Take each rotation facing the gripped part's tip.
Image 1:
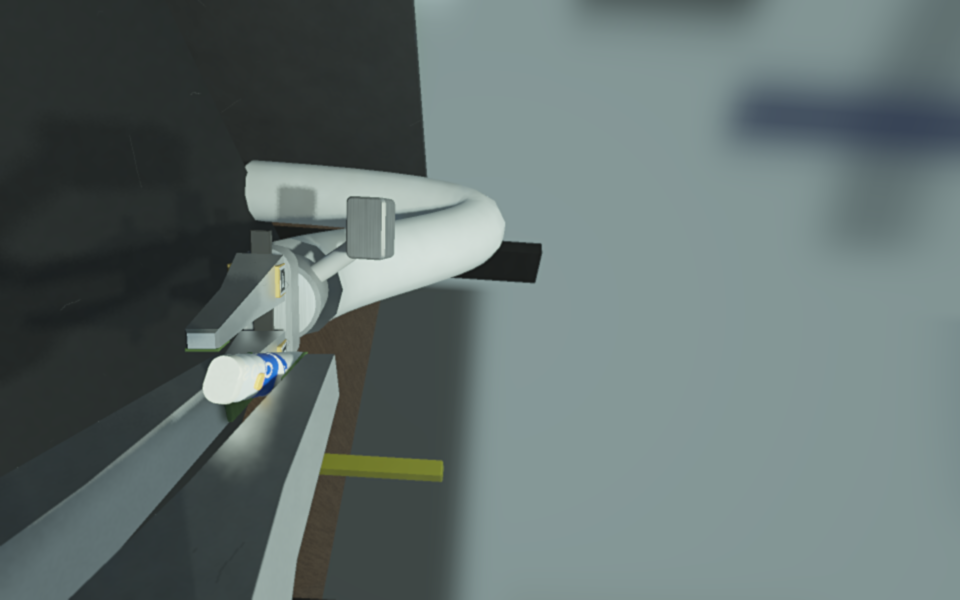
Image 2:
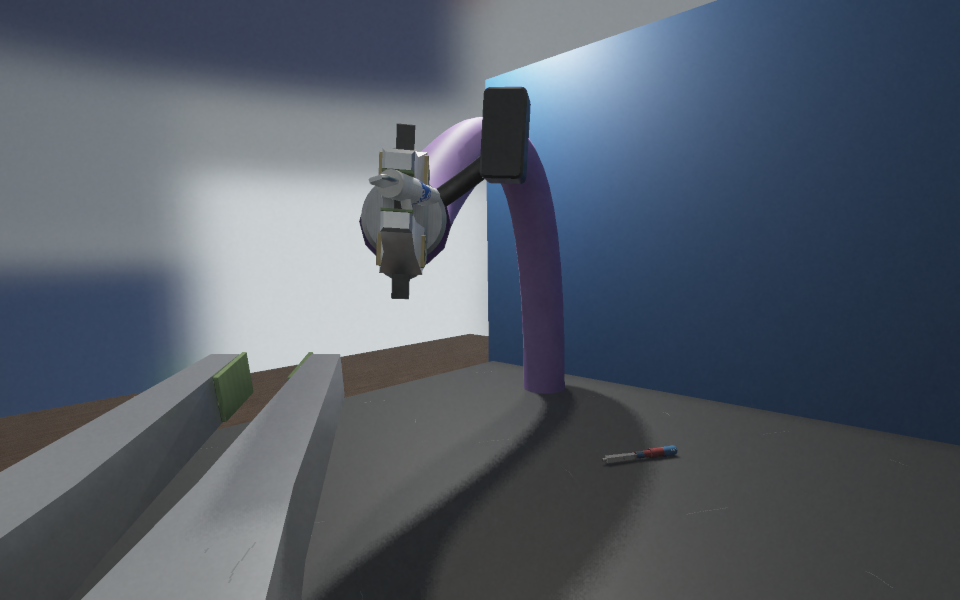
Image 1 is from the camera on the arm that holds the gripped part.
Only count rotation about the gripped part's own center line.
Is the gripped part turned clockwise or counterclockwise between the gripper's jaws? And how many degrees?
16 deg counterclockwise
